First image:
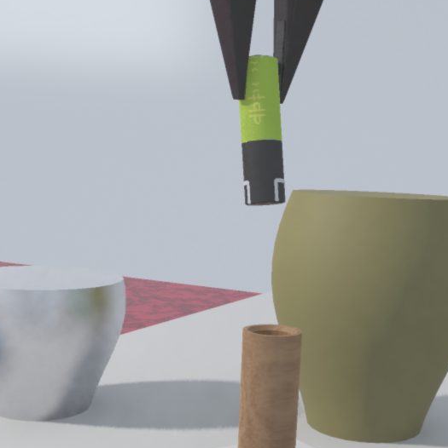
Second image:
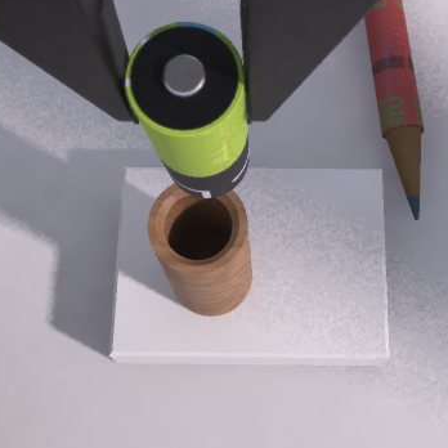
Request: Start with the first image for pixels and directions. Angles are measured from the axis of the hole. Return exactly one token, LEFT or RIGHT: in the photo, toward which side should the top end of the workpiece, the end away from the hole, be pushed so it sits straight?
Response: RIGHT
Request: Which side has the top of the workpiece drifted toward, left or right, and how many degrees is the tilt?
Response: Left, 6°
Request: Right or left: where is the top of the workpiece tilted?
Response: left
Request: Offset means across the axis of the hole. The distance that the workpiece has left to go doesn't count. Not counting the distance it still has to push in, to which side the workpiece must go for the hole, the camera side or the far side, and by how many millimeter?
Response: To the far side, 3 mm.
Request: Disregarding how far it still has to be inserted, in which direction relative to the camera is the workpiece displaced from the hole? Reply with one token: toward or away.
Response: toward
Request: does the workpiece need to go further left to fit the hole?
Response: no
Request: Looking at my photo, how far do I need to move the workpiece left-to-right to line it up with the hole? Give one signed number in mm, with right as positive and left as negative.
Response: +5 mm
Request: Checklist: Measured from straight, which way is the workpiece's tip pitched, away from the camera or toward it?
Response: The tip is pitched 7° toward the camera.
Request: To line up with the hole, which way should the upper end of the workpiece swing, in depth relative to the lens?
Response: Toward the lens
